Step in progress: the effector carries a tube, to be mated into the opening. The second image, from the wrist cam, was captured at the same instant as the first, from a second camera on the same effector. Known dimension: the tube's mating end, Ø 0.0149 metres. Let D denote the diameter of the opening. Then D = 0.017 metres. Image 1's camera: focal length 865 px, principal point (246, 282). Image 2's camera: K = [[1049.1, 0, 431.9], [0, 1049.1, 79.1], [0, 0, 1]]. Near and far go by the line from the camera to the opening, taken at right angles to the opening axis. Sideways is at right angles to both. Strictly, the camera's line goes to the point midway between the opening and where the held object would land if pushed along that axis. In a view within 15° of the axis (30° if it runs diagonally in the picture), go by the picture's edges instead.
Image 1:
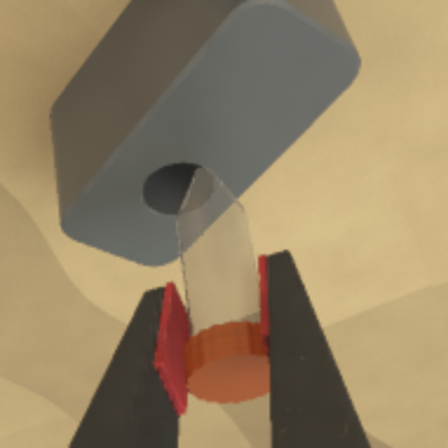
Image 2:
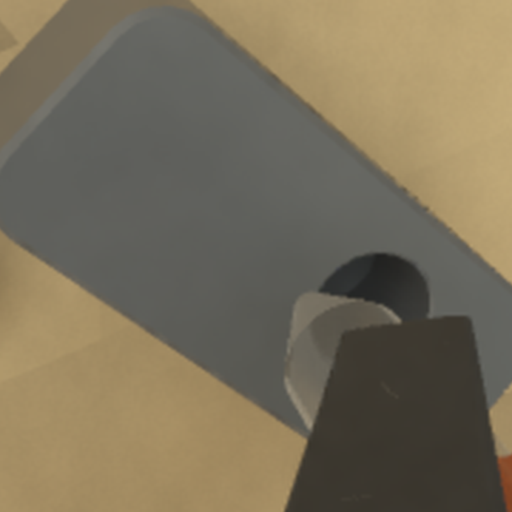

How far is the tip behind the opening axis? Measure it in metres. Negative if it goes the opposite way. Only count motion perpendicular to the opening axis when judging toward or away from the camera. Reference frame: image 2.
-0.0107
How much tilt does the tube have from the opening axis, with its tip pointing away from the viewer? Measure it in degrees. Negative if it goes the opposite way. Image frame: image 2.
-5
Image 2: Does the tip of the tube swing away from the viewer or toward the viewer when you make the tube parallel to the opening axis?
Away
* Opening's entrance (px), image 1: (178, 191)
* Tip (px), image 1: (204, 172)
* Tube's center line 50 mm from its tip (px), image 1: (234, 369)
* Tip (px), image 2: (308, 305)
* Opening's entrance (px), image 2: (373, 313)
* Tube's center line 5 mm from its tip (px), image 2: (322, 325)
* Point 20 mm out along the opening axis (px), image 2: (427, 385)
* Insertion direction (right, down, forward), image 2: [-0.37, -0.23, 0.90]
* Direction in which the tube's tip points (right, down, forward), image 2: [-0.43, -0.28, 0.86]
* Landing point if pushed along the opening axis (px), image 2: (294, 284)
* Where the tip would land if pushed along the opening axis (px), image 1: (198, 152)
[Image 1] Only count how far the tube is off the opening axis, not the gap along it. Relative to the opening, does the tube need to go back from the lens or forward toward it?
Back from the lens, 10.5 mm.
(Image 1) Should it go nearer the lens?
No
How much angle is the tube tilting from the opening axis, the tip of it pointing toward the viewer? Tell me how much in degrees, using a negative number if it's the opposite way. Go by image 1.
4
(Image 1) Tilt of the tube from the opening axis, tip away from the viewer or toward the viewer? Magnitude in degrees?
Toward, 4 deg
